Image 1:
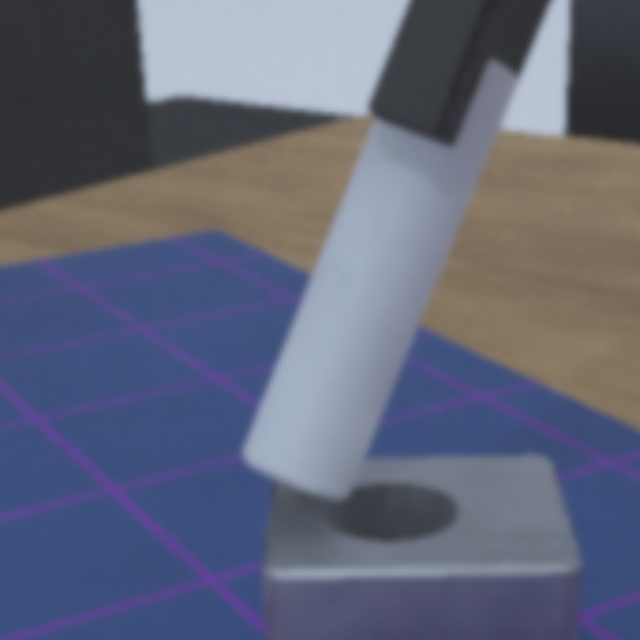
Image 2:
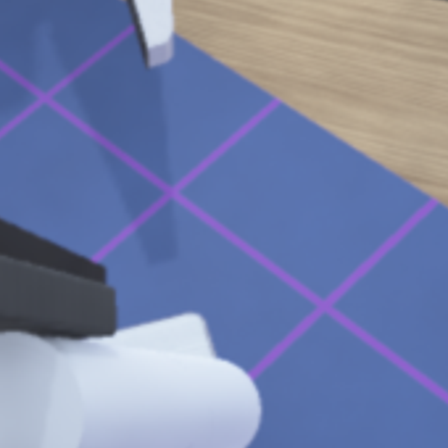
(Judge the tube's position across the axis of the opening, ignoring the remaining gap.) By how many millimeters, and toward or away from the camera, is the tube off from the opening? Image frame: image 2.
1.8 mm toward the camera.
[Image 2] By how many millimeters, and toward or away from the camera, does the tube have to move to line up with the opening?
1.8 mm away from the camera.
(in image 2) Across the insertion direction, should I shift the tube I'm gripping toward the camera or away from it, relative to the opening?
I should shift it away from the camera.
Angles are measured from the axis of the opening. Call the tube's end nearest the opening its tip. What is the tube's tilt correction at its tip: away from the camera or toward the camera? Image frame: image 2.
The tip needs 21° toward the camera.
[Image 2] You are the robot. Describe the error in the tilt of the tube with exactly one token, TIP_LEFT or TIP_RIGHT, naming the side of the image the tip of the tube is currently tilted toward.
TIP_RIGHT
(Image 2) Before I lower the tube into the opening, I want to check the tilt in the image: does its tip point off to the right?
Yes
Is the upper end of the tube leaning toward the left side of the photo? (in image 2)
Yes
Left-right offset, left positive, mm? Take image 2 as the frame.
-16.4 mm
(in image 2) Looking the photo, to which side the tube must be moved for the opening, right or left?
Left
